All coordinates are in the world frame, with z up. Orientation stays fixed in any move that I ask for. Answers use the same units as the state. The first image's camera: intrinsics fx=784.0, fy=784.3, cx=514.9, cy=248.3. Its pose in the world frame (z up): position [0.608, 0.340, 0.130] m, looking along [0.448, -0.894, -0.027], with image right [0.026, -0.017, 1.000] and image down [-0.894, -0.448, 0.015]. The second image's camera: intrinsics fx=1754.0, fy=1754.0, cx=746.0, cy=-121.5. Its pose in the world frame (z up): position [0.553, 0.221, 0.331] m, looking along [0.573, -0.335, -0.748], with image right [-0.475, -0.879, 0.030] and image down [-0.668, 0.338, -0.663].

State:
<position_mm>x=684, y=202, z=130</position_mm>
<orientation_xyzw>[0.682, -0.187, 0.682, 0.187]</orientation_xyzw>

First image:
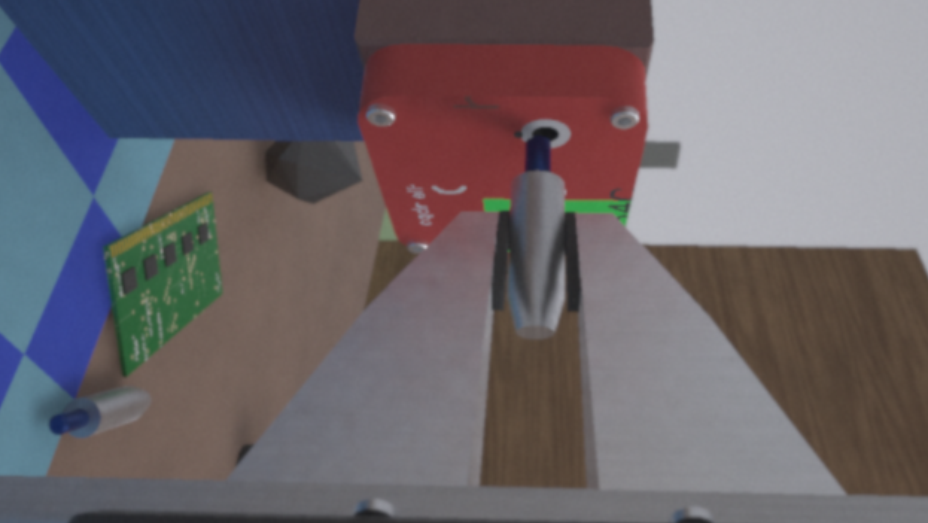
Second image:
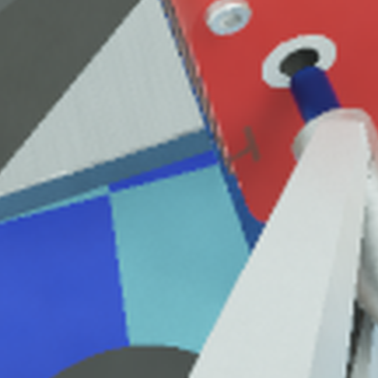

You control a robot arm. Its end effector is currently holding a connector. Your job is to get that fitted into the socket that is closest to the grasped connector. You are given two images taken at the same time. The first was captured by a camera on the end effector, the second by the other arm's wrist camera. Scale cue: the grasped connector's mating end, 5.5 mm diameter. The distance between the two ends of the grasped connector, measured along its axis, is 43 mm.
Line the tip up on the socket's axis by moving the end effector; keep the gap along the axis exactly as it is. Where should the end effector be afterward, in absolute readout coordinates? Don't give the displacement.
x=684, y=202, z=132
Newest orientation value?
[0.682, -0.187, 0.682, 0.187]
